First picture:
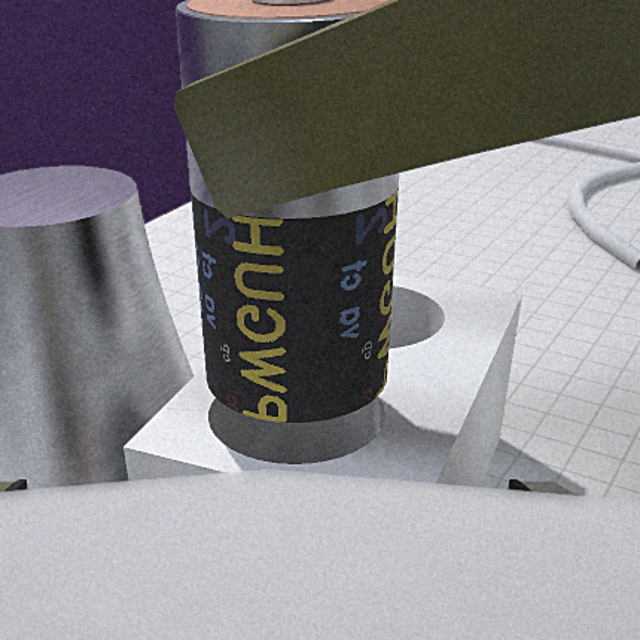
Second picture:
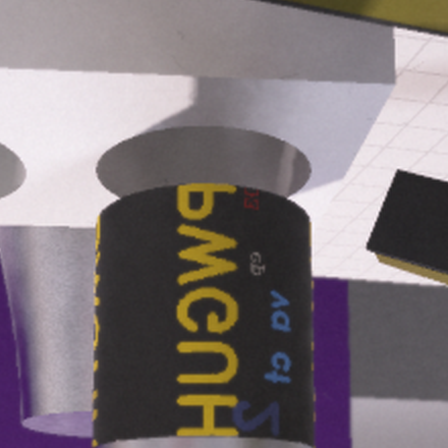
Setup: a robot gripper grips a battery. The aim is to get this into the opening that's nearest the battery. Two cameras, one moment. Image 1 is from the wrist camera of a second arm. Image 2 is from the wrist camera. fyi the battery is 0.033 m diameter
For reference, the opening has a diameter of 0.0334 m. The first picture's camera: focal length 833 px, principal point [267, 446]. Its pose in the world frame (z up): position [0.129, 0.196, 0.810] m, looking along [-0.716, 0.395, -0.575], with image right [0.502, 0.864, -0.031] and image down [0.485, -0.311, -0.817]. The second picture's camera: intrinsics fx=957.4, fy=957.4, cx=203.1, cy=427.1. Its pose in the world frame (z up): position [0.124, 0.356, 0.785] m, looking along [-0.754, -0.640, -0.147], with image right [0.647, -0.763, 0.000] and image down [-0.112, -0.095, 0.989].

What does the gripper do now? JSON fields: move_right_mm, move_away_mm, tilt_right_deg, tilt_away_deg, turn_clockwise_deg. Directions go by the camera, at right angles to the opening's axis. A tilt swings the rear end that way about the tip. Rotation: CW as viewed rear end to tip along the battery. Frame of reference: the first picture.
{"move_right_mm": -0.1, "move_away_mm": 0.1, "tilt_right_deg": 0, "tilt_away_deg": 0, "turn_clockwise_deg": 0}
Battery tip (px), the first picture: [296, 374]
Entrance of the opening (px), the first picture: [296, 411]
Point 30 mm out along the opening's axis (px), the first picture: [294, 261]
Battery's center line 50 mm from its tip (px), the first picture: [293, 83]
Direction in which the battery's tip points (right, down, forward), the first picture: [0.03, 0.82, 0.58]
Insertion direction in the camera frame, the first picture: [0.03, 0.82, 0.58]
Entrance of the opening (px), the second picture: [203, 174]
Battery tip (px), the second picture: [203, 224]
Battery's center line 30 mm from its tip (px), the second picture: [203, 416]
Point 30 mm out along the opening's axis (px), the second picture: [203, 363]
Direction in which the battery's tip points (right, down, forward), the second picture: [0.00, -0.99, 0.15]
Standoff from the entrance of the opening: 8.1 mm
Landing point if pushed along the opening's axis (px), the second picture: [203, 174]
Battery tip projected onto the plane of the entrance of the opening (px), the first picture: [297, 412]
